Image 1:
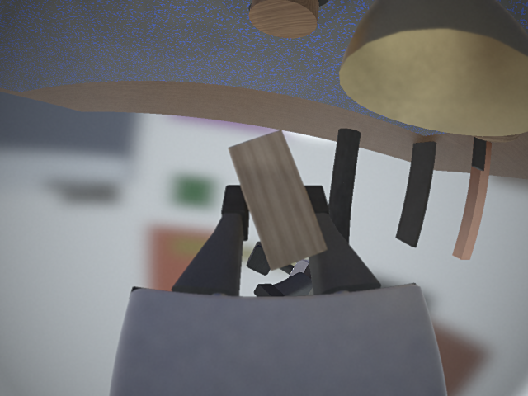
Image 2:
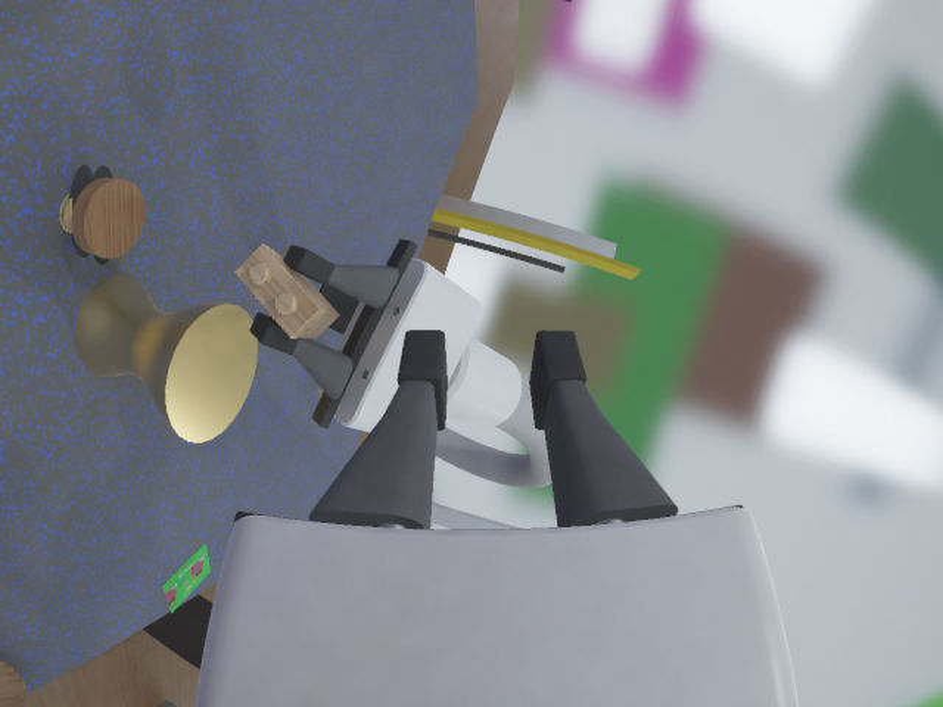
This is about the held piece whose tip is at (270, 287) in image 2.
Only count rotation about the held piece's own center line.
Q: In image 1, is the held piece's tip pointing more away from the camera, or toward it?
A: Away
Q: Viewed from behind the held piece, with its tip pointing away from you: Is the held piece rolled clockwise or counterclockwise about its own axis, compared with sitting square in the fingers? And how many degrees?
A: 20° counterclockwise
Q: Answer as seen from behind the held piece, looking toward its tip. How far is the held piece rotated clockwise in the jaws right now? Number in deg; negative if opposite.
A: -20
